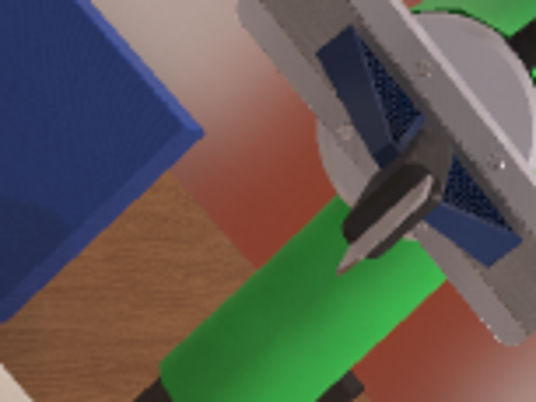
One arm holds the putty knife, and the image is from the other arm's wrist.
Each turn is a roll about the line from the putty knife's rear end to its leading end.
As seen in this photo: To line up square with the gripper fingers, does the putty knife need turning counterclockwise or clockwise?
clockwise
